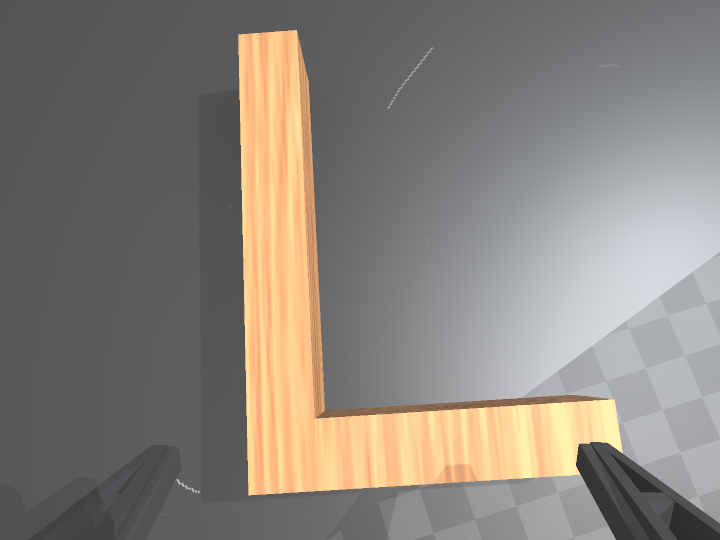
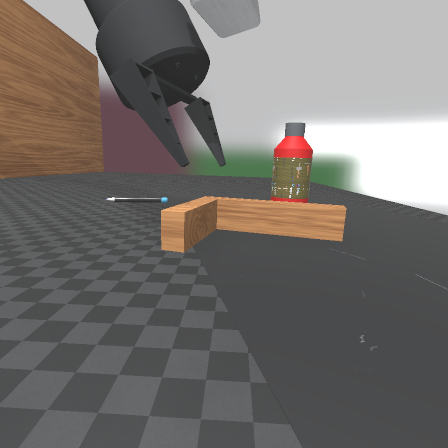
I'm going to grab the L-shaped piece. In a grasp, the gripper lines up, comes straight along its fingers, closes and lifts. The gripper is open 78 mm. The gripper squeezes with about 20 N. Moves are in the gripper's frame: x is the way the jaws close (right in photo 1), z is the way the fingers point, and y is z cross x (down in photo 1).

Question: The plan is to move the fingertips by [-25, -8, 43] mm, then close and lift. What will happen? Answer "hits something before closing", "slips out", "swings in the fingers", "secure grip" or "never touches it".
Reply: secure grip
